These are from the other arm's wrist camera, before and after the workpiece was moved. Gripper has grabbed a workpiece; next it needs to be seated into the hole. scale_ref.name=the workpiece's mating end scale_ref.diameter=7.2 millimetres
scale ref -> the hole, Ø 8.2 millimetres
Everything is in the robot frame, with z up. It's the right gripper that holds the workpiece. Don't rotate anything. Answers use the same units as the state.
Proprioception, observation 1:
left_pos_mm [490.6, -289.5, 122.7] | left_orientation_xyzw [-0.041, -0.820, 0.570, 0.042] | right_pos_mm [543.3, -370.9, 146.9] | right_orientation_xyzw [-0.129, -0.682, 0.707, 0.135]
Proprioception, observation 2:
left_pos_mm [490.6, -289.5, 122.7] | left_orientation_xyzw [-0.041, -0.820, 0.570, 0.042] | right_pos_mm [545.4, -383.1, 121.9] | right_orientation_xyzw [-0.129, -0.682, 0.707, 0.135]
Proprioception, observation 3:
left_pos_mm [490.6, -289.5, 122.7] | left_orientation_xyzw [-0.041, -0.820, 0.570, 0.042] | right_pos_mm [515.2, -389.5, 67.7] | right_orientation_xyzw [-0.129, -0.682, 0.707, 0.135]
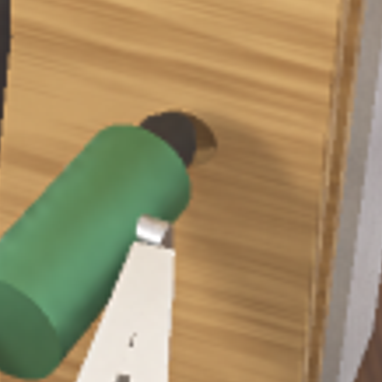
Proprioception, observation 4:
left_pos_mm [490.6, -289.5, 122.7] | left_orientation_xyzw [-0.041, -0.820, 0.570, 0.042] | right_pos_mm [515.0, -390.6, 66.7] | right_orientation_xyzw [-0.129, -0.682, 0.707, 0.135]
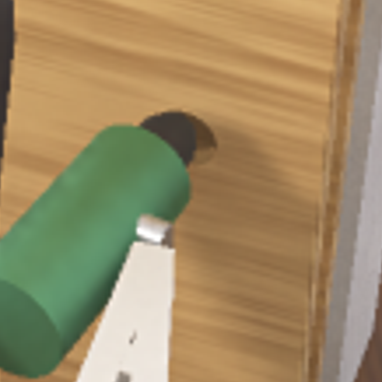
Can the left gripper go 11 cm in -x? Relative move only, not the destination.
[-110.0, 0.0, 0.0]
